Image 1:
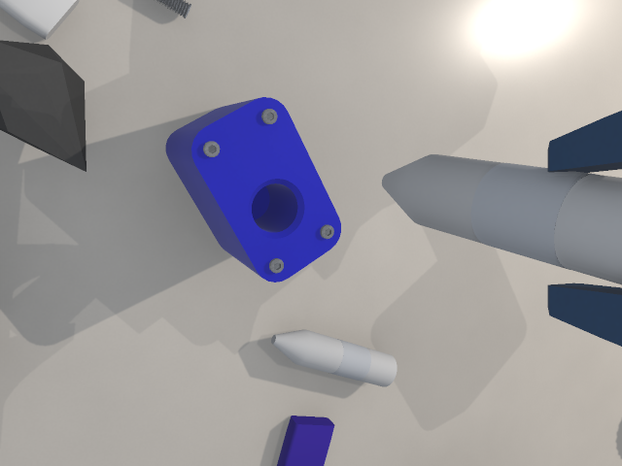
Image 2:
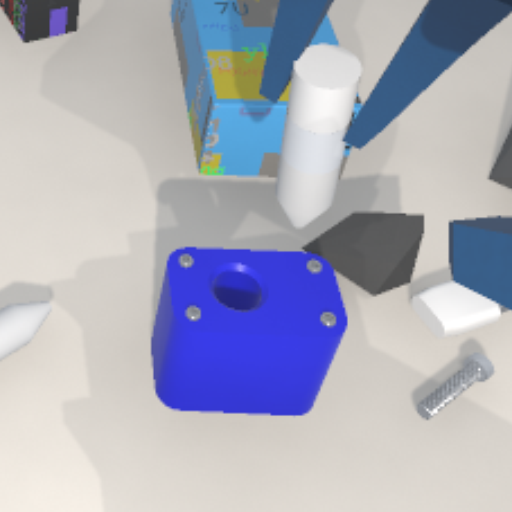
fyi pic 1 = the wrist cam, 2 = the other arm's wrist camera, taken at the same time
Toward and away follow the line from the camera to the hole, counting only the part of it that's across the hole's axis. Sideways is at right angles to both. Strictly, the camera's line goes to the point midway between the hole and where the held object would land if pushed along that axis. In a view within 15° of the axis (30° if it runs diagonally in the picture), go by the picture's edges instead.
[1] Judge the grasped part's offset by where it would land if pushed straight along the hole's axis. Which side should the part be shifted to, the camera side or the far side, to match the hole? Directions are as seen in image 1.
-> The camera side, 5.1 mm.
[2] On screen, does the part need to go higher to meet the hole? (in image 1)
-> No
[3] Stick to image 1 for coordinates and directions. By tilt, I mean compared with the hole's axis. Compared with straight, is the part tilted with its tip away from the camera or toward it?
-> It's tilted with its tip toward the camera.
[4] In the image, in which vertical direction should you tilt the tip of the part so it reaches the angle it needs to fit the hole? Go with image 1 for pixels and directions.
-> Down
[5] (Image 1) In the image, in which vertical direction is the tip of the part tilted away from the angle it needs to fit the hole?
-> Up
